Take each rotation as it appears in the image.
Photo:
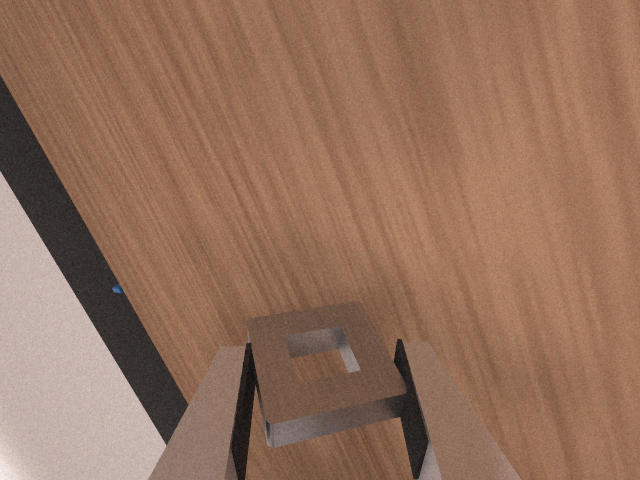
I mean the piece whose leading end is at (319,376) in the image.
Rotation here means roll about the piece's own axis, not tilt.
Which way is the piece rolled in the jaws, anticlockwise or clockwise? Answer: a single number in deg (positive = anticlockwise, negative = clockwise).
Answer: +14
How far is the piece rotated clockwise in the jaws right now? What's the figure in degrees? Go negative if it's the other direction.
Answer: -14
